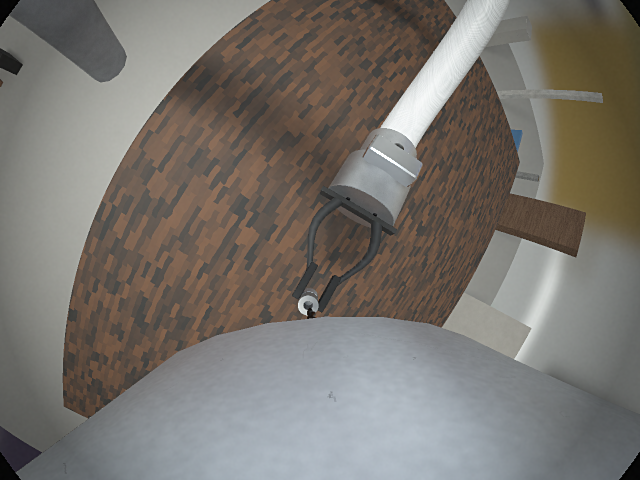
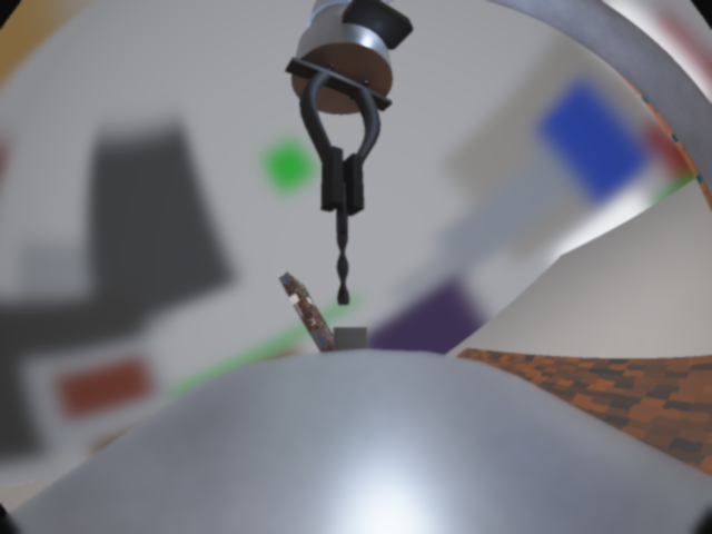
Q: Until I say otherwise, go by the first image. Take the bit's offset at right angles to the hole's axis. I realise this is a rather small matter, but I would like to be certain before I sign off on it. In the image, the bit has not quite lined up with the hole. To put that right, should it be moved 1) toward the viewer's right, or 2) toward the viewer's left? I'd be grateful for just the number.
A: 2
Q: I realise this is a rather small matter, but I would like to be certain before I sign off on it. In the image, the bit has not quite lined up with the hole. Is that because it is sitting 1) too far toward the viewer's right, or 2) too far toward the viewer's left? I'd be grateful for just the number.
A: 1
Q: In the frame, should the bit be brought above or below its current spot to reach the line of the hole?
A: Above
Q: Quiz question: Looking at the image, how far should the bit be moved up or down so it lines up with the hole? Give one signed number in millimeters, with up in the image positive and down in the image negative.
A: +2.1 mm
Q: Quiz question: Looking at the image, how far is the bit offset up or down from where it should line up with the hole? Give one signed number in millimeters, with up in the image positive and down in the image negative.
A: -2.1 mm
